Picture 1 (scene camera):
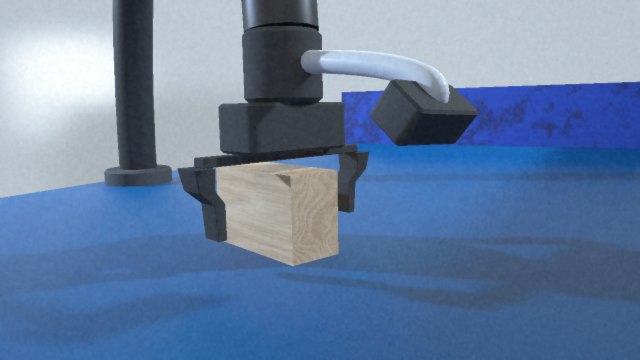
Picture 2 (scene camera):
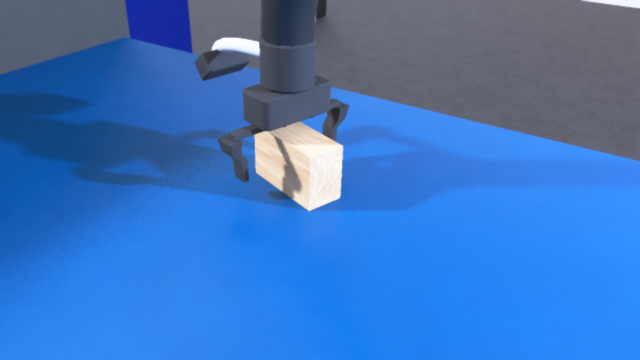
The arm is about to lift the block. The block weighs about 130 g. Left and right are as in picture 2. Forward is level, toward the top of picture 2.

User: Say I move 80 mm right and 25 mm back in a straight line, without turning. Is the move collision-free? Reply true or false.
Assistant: false
